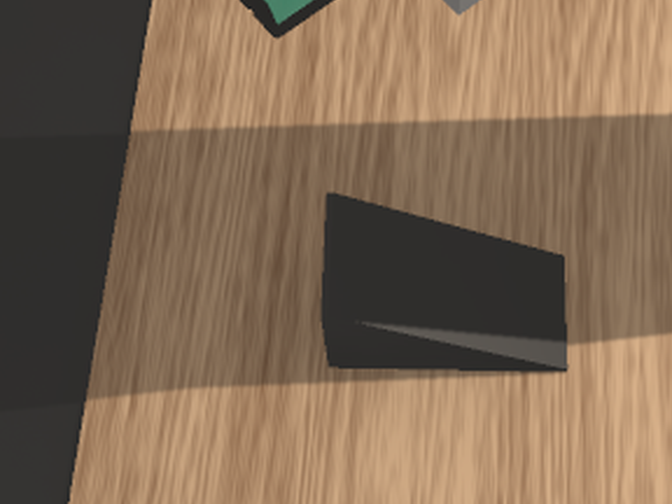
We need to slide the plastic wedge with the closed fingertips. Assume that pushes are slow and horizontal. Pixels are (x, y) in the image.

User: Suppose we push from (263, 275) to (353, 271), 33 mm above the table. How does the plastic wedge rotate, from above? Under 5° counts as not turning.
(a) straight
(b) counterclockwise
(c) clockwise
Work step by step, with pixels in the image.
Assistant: In the image, it goes mostly right.
The center of mass is at (414, 293). Projected to the push's height, it's at (415, 272).
The push's line passes through the center of mass.
Pushing right, through the center of mass, slides it with almost no turn.
Answer: a
